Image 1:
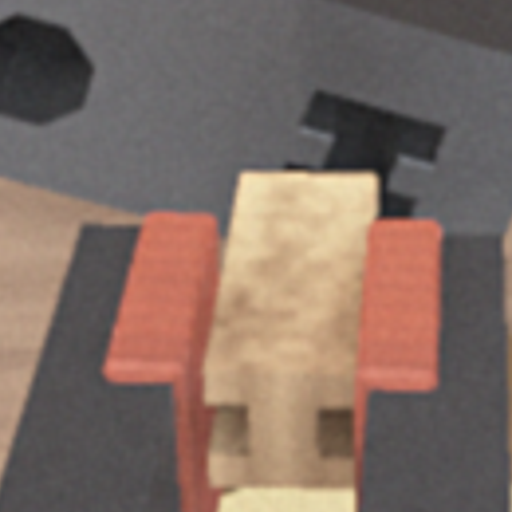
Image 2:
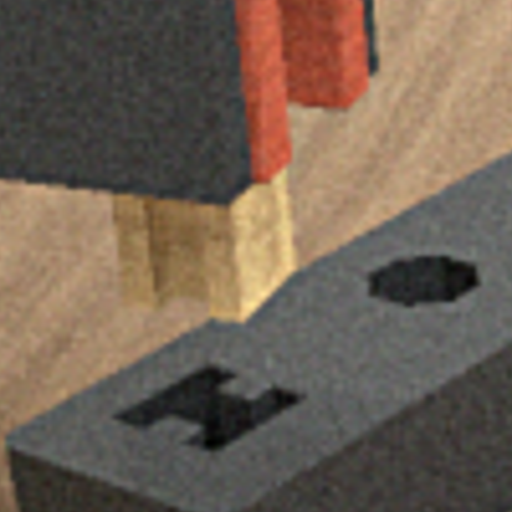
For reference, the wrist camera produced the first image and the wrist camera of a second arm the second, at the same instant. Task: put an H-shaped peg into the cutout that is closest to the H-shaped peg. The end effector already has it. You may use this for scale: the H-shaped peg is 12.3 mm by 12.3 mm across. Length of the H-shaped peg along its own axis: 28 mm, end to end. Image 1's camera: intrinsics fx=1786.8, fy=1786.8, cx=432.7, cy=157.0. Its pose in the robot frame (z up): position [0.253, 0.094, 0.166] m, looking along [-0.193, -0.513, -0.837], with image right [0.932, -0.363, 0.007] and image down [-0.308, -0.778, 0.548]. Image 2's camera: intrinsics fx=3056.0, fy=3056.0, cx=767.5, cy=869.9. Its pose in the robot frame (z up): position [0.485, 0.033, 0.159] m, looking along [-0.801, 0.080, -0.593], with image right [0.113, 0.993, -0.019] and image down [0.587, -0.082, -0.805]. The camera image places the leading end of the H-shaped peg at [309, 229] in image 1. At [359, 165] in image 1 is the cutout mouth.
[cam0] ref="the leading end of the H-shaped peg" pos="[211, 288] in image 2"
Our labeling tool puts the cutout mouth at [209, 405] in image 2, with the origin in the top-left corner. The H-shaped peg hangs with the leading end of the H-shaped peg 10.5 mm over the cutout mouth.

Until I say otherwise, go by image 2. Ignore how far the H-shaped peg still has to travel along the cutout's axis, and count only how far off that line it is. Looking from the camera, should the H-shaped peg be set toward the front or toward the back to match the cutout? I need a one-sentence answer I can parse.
It should be set toward the front.

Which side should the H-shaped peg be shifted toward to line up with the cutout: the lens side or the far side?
the lens side

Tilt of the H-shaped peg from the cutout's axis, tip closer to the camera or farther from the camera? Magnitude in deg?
closer, 1°

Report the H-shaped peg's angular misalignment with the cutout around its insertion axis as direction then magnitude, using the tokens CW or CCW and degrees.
CCW 18

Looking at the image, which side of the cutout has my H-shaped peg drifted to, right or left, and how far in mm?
Right, 2 mm
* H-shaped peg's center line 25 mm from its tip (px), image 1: [287, 403]
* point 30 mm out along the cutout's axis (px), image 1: [350, 361]
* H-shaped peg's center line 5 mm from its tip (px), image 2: [205, 239]
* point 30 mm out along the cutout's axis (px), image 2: [167, 114]
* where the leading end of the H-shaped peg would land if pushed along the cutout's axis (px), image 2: [224, 385]
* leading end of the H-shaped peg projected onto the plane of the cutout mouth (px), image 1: [315, 167]
